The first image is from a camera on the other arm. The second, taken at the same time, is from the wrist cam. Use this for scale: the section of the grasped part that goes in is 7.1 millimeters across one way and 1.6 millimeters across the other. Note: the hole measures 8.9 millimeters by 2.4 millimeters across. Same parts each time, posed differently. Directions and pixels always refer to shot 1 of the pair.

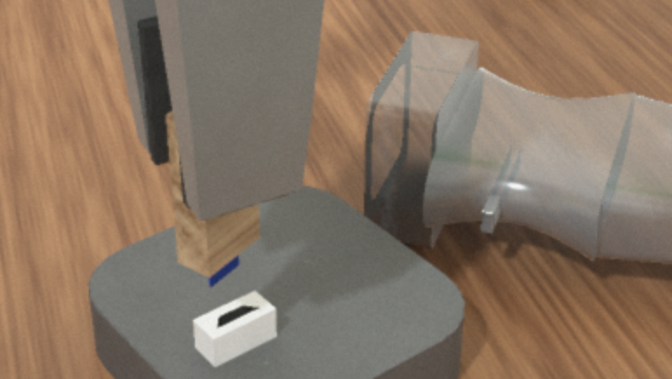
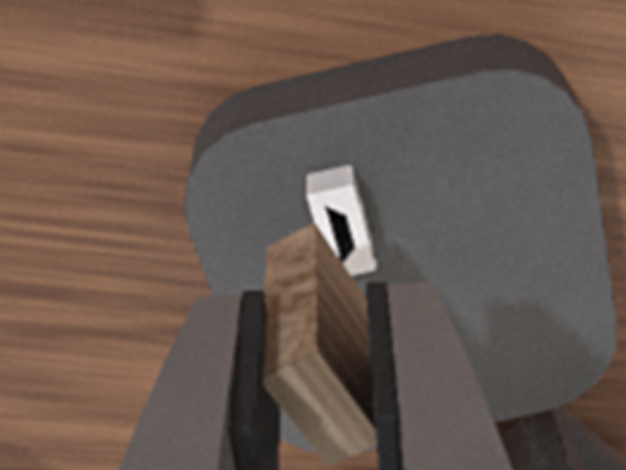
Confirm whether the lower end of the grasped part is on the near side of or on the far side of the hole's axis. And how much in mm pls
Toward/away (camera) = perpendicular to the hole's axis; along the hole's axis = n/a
Near side, 4 mm
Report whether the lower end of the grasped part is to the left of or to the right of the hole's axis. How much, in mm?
Left, 2 mm
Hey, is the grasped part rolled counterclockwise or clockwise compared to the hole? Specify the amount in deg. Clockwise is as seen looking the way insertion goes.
Counterclockwise, 16.4 degrees
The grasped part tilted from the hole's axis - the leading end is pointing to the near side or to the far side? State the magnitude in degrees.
0.0 degrees
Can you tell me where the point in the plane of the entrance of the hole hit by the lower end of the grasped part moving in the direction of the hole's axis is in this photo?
(224, 330)
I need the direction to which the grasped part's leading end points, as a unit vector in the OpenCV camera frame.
[0.04, 0.84, 0.54]
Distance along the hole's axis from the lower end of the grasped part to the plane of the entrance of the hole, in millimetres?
11 mm

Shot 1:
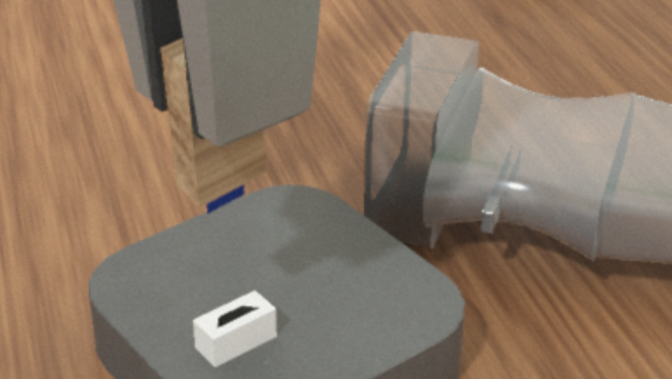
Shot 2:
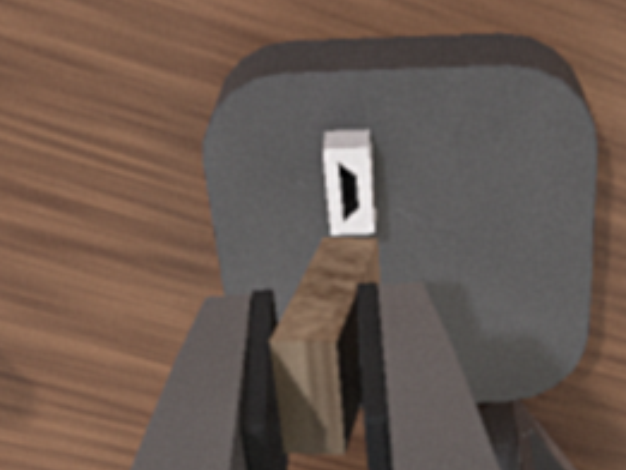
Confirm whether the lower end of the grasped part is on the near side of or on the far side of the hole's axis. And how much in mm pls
Far side, 2 mm
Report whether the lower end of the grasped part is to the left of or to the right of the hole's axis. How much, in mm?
Left, 1 mm
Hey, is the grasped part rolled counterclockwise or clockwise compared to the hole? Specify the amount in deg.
0.0 degrees
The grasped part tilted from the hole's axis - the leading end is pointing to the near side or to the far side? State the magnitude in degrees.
Far side, 9.3 degrees
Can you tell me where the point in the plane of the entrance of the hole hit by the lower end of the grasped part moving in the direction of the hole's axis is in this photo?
(229, 306)
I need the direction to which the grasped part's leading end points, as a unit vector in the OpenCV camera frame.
[0.05, 0.74, 0.67]
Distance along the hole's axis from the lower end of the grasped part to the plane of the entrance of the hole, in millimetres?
21 mm
